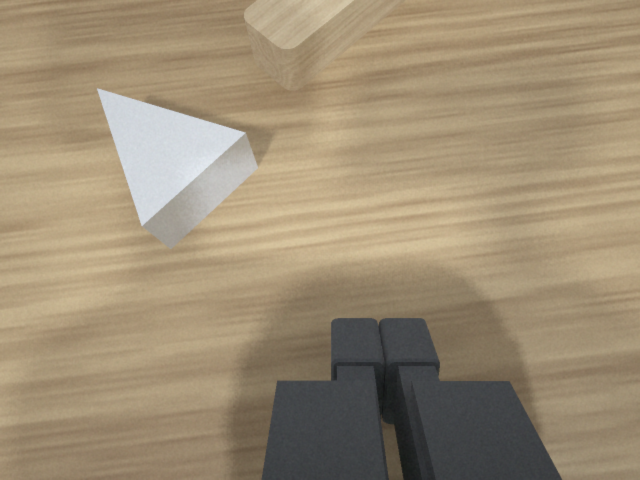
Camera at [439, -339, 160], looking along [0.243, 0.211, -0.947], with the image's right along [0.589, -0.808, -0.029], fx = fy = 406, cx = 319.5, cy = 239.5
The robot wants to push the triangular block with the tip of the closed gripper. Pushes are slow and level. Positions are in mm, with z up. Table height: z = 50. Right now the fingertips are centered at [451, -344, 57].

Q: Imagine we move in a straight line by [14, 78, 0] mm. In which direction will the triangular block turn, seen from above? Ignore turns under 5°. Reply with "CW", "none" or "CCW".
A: CCW

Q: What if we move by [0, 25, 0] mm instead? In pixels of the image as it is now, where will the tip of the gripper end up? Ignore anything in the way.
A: [295, 289]

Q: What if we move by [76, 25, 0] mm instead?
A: [447, 88]
